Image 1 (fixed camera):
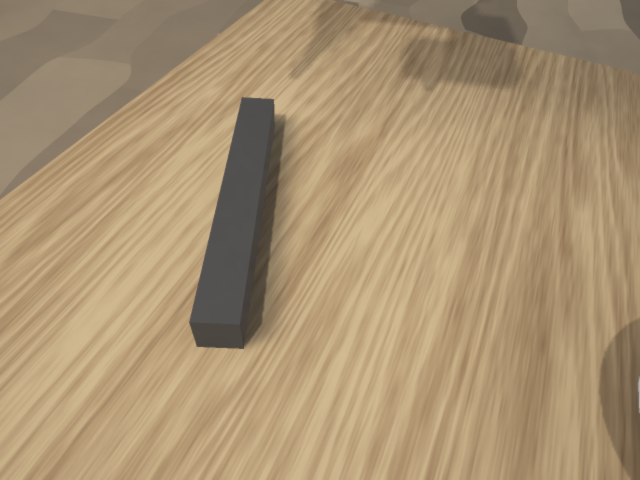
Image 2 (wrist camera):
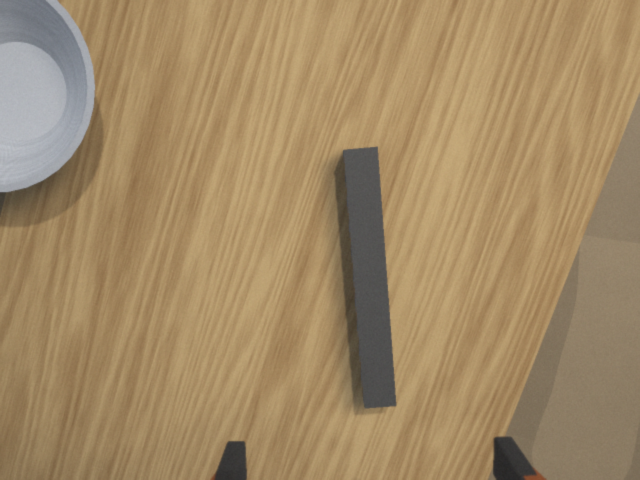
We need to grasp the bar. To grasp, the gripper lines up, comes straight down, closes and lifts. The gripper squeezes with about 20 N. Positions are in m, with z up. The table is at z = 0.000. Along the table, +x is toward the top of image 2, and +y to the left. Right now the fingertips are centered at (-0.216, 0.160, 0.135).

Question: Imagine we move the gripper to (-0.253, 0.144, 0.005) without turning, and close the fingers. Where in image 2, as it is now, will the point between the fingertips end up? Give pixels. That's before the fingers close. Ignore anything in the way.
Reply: (378, 394)

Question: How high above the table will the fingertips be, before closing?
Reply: 0.005 m

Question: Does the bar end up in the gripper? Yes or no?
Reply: Yes

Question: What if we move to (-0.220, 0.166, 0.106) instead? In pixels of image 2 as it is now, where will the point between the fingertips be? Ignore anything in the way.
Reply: (343, 424)

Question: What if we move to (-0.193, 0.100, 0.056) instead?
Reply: (492, 310)
